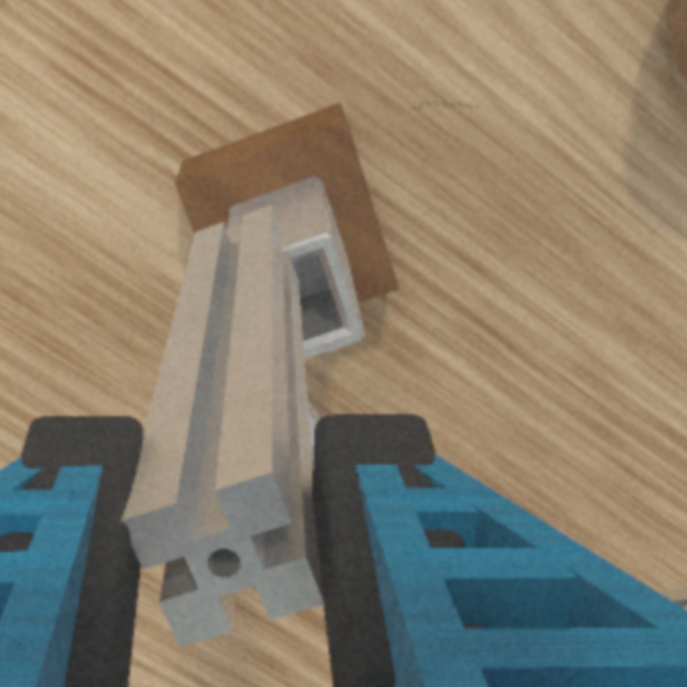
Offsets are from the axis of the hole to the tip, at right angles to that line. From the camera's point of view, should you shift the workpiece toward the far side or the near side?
The far side
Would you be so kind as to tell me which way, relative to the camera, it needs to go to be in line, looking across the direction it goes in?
Away from the camera
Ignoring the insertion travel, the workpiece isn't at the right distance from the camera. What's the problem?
It's too close to the camera.
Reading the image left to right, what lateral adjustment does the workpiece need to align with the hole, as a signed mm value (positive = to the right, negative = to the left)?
+5.9 mm
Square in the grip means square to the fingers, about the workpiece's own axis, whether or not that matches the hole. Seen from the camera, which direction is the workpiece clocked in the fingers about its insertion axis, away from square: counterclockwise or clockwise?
counterclockwise
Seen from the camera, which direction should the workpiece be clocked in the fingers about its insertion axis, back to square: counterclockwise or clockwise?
clockwise
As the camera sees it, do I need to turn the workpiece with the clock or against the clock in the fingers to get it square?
with
